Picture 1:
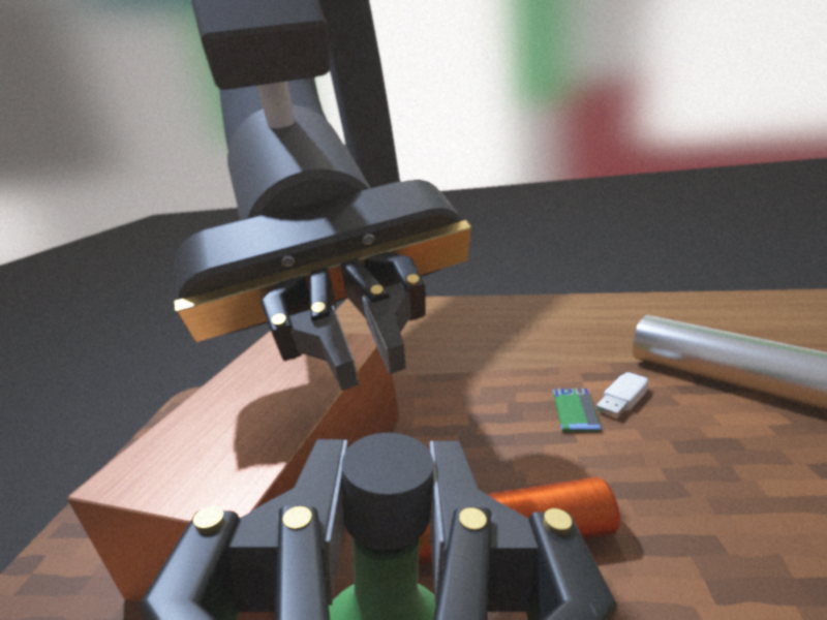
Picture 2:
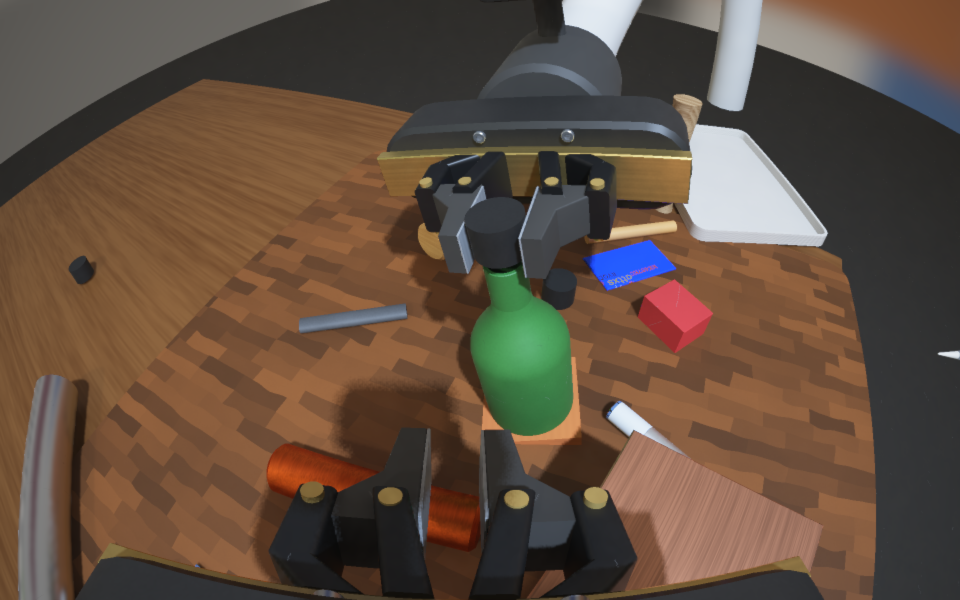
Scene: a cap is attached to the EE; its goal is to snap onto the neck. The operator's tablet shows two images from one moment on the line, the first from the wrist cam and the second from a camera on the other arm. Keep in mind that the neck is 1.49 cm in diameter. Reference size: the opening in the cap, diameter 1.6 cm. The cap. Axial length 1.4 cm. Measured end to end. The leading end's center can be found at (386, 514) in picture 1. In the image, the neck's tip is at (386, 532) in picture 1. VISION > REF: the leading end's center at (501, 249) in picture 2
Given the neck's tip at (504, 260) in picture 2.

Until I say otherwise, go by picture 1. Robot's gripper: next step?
It's lined up and straight, so slide it straight on.
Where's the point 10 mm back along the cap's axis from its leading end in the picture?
(387, 477)
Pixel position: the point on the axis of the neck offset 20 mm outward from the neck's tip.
(387, 458)
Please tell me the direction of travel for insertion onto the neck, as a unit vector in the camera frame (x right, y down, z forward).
[-0.03, 0.93, 0.36]
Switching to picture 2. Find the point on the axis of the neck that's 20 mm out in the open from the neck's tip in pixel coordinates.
(494, 212)
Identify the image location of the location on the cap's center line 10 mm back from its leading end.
(496, 225)
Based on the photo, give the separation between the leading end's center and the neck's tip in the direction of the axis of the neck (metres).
0.0050 m
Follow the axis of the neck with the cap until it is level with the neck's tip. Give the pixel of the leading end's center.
(504, 261)
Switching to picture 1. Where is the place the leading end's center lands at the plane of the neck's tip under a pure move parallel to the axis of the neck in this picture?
(386, 531)
